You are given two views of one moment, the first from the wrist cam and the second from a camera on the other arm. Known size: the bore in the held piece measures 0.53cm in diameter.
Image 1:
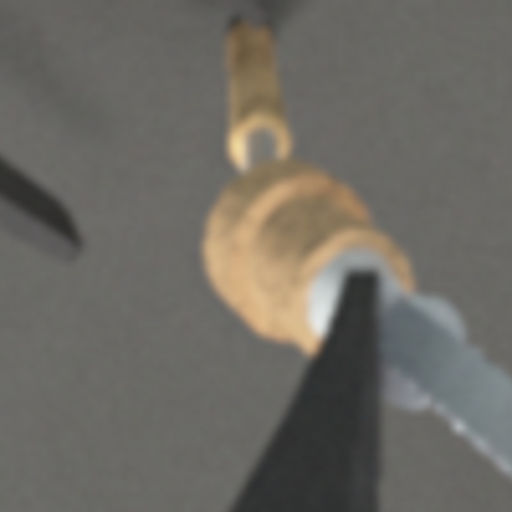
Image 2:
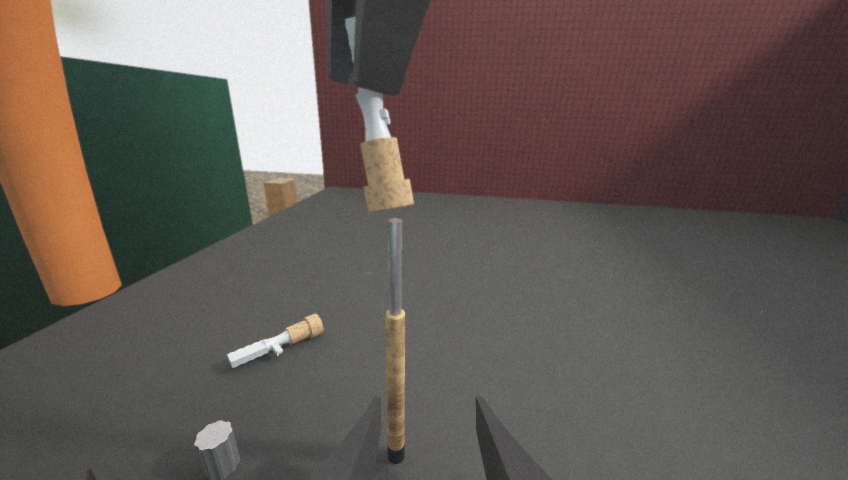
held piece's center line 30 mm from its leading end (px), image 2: (374, 122)

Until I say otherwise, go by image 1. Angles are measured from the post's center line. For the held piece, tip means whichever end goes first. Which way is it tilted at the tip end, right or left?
left
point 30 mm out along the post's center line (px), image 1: (277, 327)
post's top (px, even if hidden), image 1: (268, 232)
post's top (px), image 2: (394, 220)
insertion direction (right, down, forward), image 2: [-0.03, 0.93, 0.37]
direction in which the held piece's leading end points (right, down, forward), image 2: [0.17, 0.97, 0.15]
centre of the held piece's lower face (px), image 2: (391, 208)
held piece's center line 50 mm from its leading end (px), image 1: (470, 394)
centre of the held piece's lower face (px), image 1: (275, 235)
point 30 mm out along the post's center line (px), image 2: (394, 133)
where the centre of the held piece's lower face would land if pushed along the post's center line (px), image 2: (391, 220)
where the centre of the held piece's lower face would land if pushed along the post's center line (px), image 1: (274, 223)

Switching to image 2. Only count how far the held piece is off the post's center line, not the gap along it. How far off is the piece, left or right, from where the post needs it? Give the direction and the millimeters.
1.2 mm left
